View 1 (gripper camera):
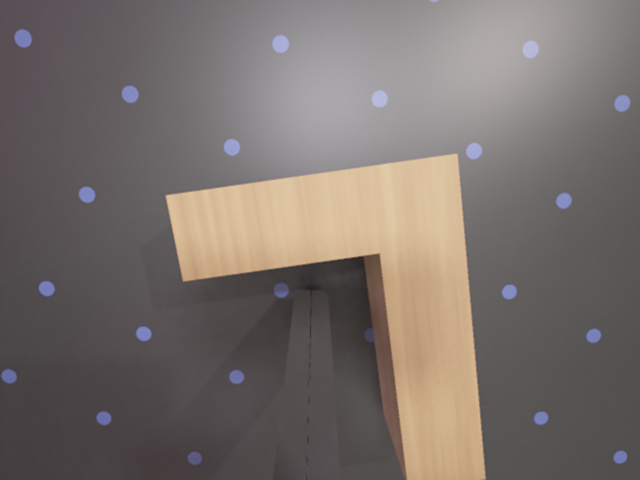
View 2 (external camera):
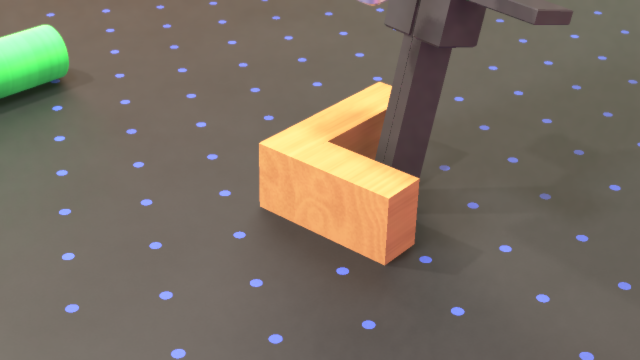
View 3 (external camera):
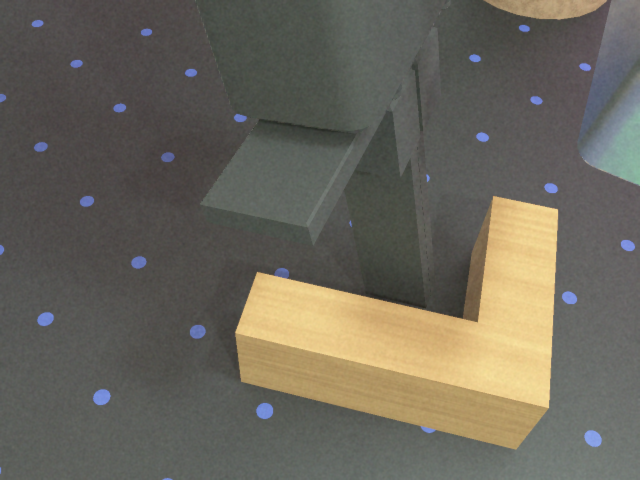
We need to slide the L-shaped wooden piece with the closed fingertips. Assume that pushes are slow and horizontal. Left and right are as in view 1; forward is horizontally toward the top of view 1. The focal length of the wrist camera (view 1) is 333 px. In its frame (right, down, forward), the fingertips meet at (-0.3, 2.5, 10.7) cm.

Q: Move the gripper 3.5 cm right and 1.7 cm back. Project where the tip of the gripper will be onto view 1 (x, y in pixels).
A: (416, 368)

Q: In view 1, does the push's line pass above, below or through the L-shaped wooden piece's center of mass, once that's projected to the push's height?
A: Below it

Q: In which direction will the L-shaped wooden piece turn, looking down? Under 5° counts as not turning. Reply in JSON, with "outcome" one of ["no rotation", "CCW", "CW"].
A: {"outcome": "CCW"}
